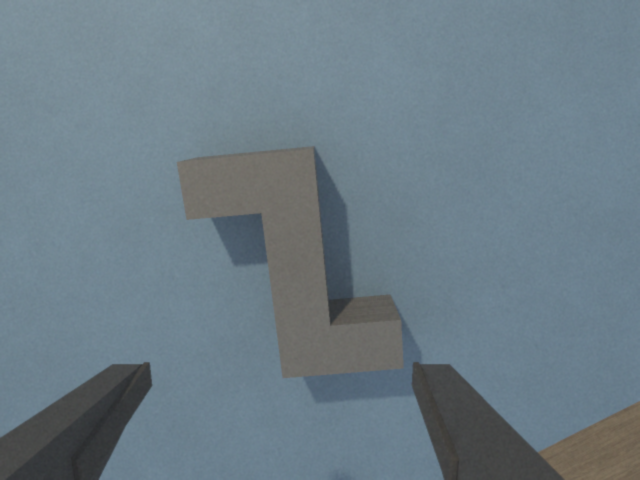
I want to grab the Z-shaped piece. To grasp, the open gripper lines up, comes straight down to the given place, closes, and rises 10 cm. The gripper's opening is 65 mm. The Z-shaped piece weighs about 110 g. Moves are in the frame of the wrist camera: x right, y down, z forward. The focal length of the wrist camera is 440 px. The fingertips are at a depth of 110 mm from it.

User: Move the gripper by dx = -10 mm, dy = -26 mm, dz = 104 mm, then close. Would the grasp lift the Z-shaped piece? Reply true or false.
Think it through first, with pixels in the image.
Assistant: Open fingertips: [213, 254] and [347, 254]
Their height above the table: 7 mm
Way in: clear.
The fingers overlap it by 24 mm from their tips.
Width at the pads: 24 mm
Once gripped, the pads press on it about 5° from head-on.
Weight: about 110 g
Center of mass: [298, 260], 1 mm horizontally from the middle of where it's gripped
The pads can hold that.
Answer: true
